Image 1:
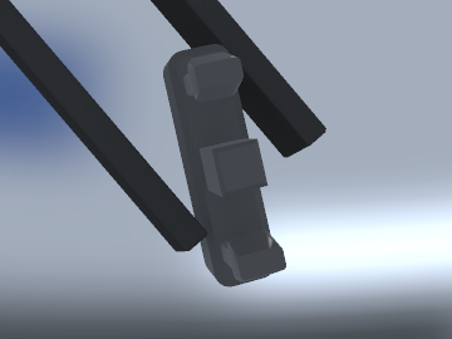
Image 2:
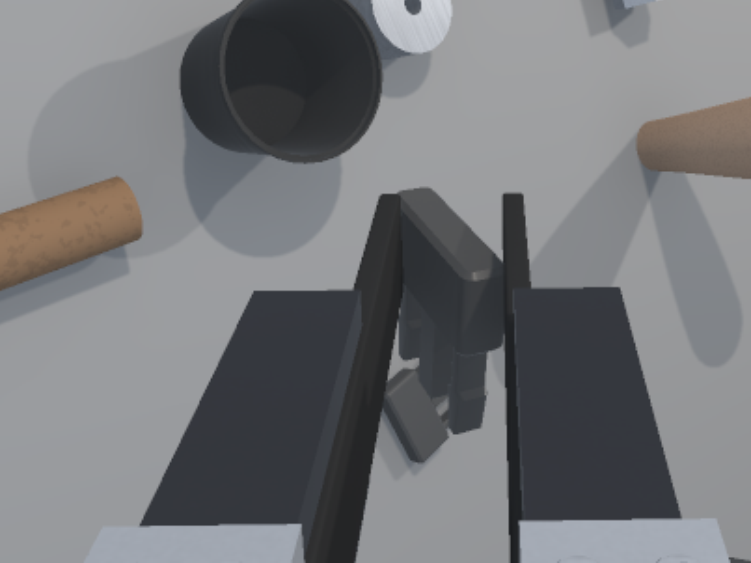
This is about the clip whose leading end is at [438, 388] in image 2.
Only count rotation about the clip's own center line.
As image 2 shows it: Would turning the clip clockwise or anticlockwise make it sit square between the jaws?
clockwise
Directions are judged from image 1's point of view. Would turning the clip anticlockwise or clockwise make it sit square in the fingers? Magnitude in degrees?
27° anticlockwise
